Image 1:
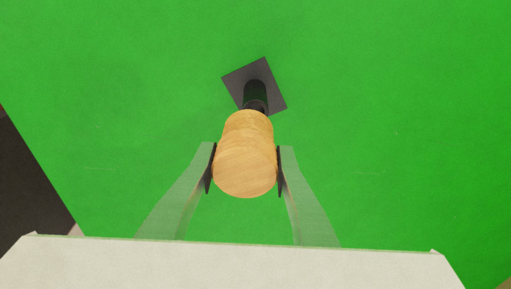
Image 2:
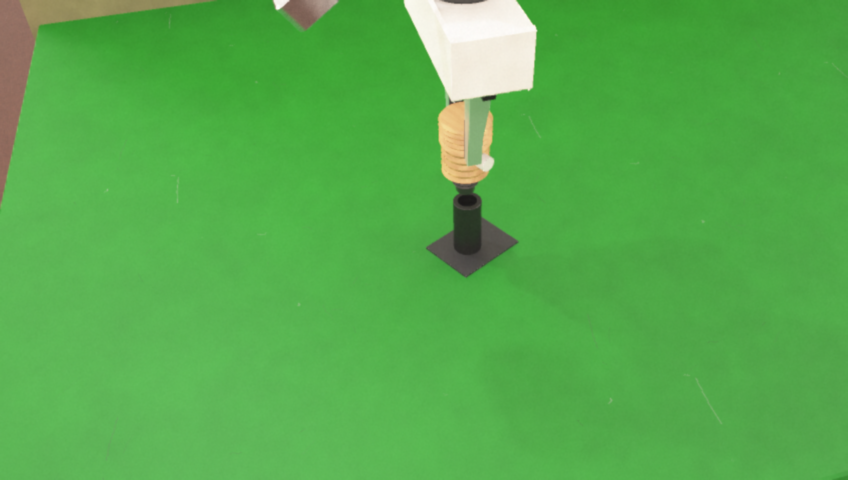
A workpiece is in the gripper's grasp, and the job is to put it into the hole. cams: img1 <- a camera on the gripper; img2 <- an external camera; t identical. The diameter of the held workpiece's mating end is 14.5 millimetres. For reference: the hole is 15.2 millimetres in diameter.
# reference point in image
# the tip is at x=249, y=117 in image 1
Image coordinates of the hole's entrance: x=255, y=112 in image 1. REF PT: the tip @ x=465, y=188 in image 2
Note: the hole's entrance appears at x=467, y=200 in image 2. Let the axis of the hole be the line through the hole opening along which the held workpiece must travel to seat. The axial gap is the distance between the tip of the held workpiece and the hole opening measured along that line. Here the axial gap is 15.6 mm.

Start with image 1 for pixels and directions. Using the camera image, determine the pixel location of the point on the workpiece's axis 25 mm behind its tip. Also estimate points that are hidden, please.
x=248, y=135

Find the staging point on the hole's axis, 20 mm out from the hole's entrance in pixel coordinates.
x=255, y=124

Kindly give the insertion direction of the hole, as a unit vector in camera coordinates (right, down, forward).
[-0.01, -0.58, 0.81]

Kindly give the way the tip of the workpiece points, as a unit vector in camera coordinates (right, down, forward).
[0.02, -0.58, 0.82]

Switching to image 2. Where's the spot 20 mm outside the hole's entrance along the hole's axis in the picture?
x=467, y=179

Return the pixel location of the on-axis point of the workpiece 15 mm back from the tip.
x=465, y=173

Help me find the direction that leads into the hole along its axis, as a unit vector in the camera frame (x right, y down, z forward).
[0.03, 0.75, 0.66]

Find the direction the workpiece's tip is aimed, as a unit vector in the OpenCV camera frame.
[0.02, 0.72, 0.69]

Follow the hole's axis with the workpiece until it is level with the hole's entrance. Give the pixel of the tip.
x=465, y=204

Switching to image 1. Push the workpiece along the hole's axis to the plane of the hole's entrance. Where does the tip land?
x=249, y=108

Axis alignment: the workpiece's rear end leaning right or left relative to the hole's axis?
Left

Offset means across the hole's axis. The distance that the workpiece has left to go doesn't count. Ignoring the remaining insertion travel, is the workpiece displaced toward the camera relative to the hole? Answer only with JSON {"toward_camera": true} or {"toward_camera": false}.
{"toward_camera": true}

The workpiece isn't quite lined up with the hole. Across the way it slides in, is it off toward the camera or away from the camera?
toward

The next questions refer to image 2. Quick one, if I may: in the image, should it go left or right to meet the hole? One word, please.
right

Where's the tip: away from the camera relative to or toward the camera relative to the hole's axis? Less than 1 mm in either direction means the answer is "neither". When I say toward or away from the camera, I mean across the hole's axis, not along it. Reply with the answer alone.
Toward

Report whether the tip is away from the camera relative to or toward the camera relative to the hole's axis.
Toward
